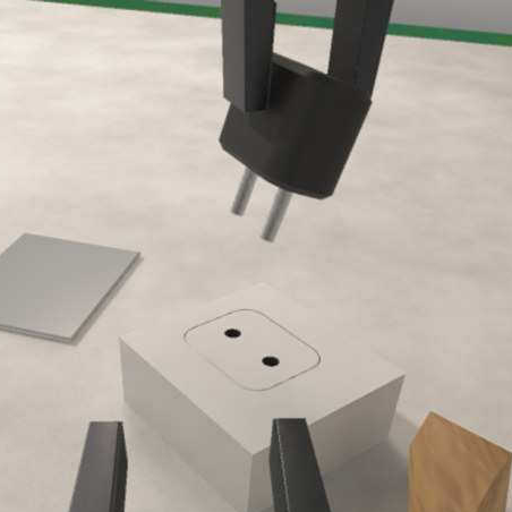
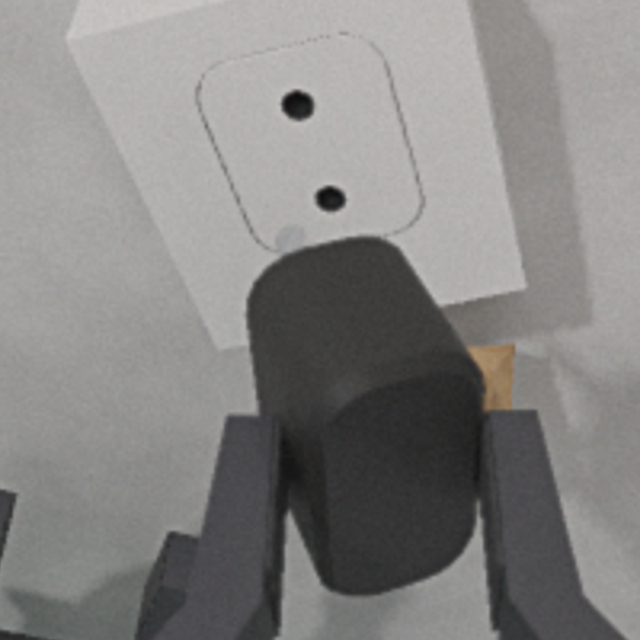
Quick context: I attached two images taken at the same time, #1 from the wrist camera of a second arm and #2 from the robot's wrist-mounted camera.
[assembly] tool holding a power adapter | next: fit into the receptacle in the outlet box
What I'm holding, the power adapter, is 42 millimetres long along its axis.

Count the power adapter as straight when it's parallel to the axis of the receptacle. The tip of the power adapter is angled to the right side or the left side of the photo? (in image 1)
It is angled to the left side.
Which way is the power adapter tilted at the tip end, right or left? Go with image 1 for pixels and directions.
Left
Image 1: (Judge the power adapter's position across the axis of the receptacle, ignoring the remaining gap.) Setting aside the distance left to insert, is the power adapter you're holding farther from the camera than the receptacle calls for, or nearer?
Farther
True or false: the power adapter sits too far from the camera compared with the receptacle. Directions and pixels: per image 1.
True
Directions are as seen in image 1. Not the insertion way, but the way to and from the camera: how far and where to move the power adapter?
2 mm closer to the camera
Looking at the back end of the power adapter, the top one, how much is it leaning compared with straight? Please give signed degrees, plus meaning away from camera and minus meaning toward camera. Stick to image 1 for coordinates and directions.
+11.7°
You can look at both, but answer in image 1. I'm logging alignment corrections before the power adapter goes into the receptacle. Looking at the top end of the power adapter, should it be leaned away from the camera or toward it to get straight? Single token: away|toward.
toward
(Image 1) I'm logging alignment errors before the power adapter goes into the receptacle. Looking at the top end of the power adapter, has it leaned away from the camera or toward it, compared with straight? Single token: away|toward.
away
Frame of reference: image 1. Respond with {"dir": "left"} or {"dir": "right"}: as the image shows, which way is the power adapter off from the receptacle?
{"dir": "left"}
